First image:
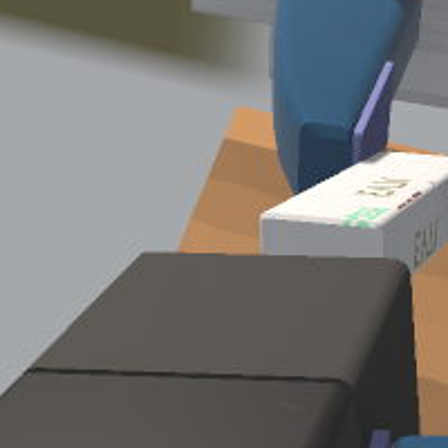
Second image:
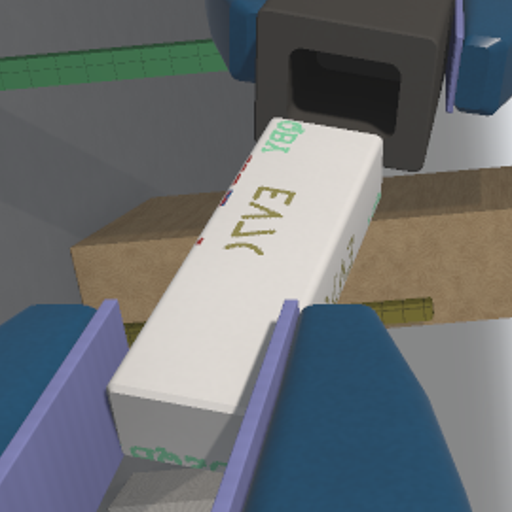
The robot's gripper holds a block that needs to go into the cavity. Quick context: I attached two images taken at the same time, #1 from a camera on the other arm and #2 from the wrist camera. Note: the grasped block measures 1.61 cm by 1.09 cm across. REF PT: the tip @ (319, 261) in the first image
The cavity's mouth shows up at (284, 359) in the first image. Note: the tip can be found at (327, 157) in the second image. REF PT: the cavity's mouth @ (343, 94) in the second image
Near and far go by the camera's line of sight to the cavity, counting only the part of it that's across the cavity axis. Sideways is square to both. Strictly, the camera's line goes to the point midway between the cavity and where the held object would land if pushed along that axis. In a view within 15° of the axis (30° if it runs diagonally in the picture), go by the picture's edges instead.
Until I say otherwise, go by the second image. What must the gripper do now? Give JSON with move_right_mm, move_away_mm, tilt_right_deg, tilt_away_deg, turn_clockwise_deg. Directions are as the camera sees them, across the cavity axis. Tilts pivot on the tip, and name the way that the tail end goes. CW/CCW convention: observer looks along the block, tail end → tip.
{"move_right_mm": -1.7, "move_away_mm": 1.6, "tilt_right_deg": 2, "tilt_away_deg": -9, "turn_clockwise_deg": 2}
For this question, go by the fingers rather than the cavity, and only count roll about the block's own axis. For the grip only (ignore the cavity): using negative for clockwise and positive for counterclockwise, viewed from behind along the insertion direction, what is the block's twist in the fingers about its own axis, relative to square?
-6°
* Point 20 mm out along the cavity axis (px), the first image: (325, 288)
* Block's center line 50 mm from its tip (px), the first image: (417, 192)
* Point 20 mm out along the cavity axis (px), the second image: (320, 144)
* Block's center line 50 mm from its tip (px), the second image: (203, 402)
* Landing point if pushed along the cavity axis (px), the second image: (356, 90)
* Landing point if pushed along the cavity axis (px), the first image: (264, 349)
